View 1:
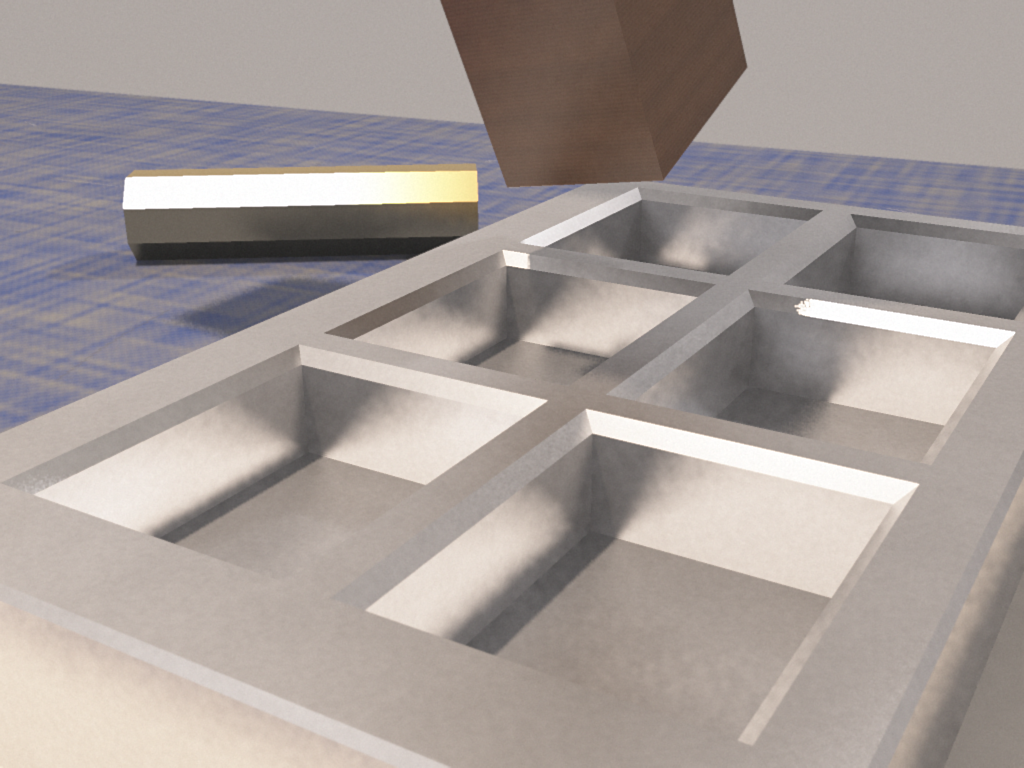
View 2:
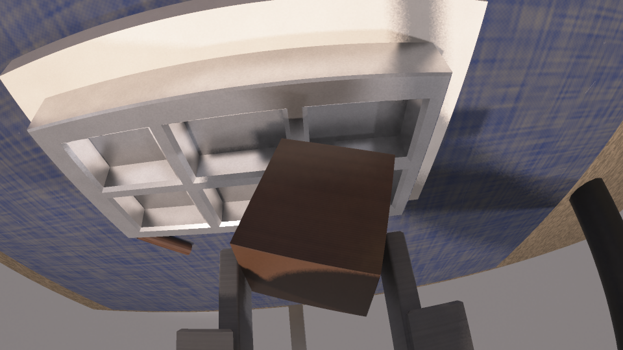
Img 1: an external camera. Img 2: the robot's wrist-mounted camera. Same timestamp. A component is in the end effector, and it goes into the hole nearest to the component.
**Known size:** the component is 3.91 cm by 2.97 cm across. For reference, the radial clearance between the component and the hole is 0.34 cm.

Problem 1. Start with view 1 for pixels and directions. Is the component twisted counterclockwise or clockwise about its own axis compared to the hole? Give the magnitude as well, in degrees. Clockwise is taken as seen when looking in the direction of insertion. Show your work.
Across its leading end, its midline runs from (557, 132) to (708, 121)
Matched to the hole, that would run from (557, 132) to (708, 121)
So it's rolled about 0°
Answer: 0°

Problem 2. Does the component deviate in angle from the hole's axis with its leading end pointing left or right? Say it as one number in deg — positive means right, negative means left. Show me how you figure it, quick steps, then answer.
Leading end at (630, 127)
20 mm back along its center line: (598, 18)
If it were straight, that would be at (633, 7)
The difference has a component of 33.4 px left
At about 6.02 px/mm, that's 33.4 / 6.02 = 5.5 mm
Its back end leans asin(5.5 / 20) = 16° that way, so its leading end points right
Answer: 16

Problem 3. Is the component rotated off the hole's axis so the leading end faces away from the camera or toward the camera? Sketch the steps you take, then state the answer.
If it were straight, the component would be seen about 80° from end-on
It's seen about 67° from end-on
Its back end leans 80 - 67 = 13° toward the camera, so its leading end points away from the camera
Answer: away

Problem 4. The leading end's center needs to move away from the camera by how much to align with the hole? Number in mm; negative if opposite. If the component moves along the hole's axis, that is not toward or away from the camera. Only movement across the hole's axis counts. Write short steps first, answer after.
View 1: leading end at (630, 127), hole at (677, 225)
View 2: leading end at (336, 176), hole at (364, 137)
Let g be the gap along the axis, d the offset away from view 1's camera, and s the offset to the right in view 1
s ≈ -9.2 mm
In view 1 it looks 16.8 mm out along the axis: 0.97 g + 0.26 d + 0.01 s = 16.8
In view 2 it looks -13.5 mm across the axis (right is positive): 0.99 d + 0.17 s = -13.5
Solving: g = 20.6 mm, d = -12.1 mm
Answer: 12.1

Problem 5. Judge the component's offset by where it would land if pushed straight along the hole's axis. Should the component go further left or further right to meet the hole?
right
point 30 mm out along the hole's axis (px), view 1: (684, 63)
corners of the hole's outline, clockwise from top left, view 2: (307, 110), (424, 102), (407, 159), (311, 169)
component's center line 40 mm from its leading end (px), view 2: (308, 272)
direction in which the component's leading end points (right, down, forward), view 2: [0.24, -0.69, 0.68]
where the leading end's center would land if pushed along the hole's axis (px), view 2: (329, 135)
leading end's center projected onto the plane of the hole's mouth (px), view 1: (626, 242)
